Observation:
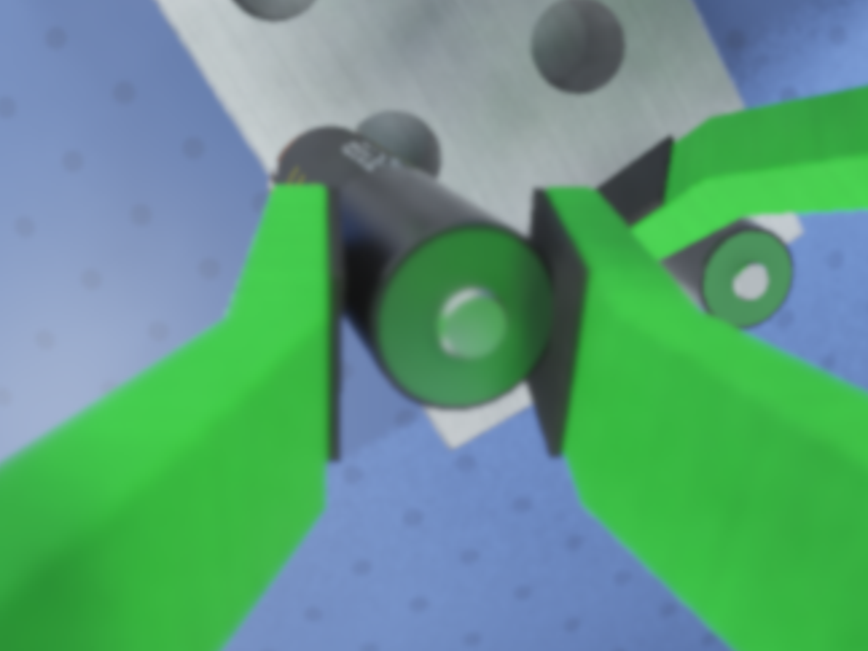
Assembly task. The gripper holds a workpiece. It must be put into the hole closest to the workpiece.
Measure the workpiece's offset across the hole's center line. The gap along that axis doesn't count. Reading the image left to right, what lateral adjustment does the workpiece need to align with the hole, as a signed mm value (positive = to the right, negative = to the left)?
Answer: +9.8 mm
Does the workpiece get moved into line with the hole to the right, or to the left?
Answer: right
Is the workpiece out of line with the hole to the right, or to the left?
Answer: left
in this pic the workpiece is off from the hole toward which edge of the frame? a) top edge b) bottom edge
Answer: a
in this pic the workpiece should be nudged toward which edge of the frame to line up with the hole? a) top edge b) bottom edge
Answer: b
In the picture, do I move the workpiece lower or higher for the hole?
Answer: Move it lower in the picture.
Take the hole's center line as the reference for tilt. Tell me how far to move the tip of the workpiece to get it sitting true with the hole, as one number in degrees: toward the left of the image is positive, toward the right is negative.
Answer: -11°
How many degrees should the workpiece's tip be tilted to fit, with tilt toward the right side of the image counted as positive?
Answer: 11°
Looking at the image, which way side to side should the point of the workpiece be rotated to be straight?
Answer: Right
